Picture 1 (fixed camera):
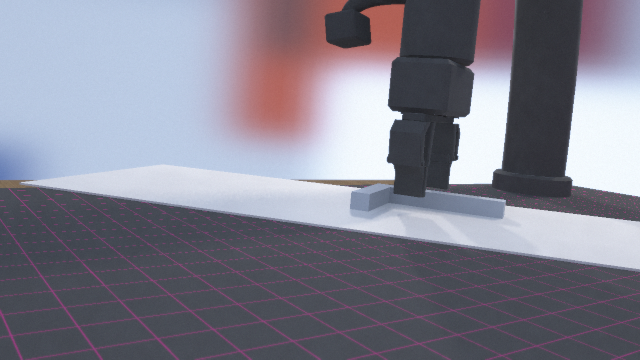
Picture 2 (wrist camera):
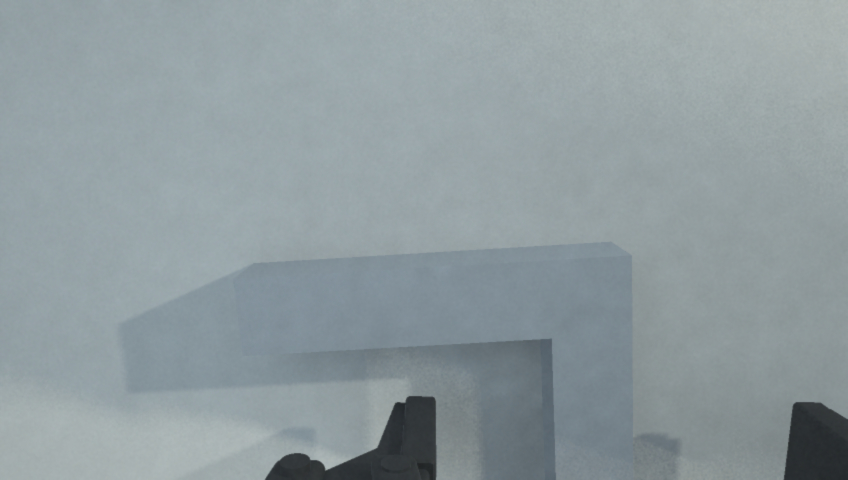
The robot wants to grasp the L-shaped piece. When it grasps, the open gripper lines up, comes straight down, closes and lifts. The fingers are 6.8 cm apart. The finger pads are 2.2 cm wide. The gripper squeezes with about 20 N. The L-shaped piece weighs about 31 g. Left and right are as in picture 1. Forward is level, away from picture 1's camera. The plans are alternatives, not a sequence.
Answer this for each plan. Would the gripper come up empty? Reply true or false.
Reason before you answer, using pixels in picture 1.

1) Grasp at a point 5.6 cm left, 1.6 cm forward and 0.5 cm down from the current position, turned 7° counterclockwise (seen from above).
Open fingertips: (344, 193) and (366, 185)
Their height above the table: 0.7 cm
Way in: clear.
Between the pads: nothing. They close 0.4 cm to the side of it.
Answer: true

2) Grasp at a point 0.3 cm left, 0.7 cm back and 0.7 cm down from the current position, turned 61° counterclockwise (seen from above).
Open fingertips: (392, 193) and (449, 207)
Their height above the table: 0.6 cm
Way in: a finger hits the L-shaped piece at (379, 184).
Answer: true

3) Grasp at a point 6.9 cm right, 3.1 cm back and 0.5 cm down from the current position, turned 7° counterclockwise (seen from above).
Open fingertips: (511, 214) and (514, 203)
Their height above the table: 0.8 cm
Way in: clear.
The fingers overlap it by 0.6 cm from their tips.
Width at the pads: 1.4 cm
Once gripped, the pads press on it head-on.
Weight: about 31 g
Center of mass: (414, 199), 7.1 cm horizontally from the middle of where it's gripped
The pads can hold that.
Answer: false

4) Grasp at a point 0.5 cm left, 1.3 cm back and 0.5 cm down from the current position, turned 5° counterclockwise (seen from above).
Open fingertips: (409, 203) and (426, 194)
Their height above the table: 0.8 cm
Way in: clear.
The fingers overlap it by 0.6 cm from their tips.
Width at the pads: 1.4 cm
Once gripped, the pads press on it head-on.
Weight: about 31 g
Center of mass: (414, 199), 1.3 cm horizontally from the middle of where it's gripped
The pads can hold that.
Answer: false

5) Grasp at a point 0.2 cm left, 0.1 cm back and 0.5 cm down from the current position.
Open fingertips: (407, 201) and (430, 193)
Their height above the table: 0.7 cm
Way in: clear.
The fingers overlap it by 0.7 cm from their tips.
Width at the pads: 1.6 cm
Once gripped, the pads press on it head-on.
Weight: about 31 g
Center of mass: (414, 199), 1.3 cm horizontally from the middle of where it's gripped
The pads can hold that.
Answer: false

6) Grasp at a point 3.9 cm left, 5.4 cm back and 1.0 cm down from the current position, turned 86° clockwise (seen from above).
Open fingertips: (340, 203) and (425, 215)
Their height above the table: 0.3 cm
Way in: clear.
The fingers overlap it by 1.1 cm from their tips.
Width at the pads: 1.6 cm
Once gripped, the pads press on it head-on.
Weight: about 31 g
Center of mass: (414, 199), 5.6 cm horizontally from the middle of where it's gripped
The pads can hold that.
Answer: false

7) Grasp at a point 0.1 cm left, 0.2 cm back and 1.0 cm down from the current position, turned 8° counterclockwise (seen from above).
Open fingertips: (413, 208) and (425, 198)
Their height above the table: 0.2 cm
Way in: clear.
The fingers overlap it by 1.1 cm from their tips.
Width at the pads: 1.5 cm
Once gripped, the pads press on it head-on.
Weight: about 31 g
Center of mass: (414, 199), 1.3 cm horizontally from the middle of where it's gripped
The pads can hold that.
Answer: false

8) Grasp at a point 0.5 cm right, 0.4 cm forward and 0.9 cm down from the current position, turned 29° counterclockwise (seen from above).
Open fingertips: (417, 195) and (435, 208)
Their height above the table: 0.3 cm
Way in: clear.
The fingers overlap it by 1.0 cm from their tips.
Width at the pads: 2.1 cm
Once gripped, the pads press on it head-on.
Weight: about 31 g
Center of mass: (414, 199), 1.6 cm horizontally from the middle of where it's gripped
The pads can hold that.
Answer: false
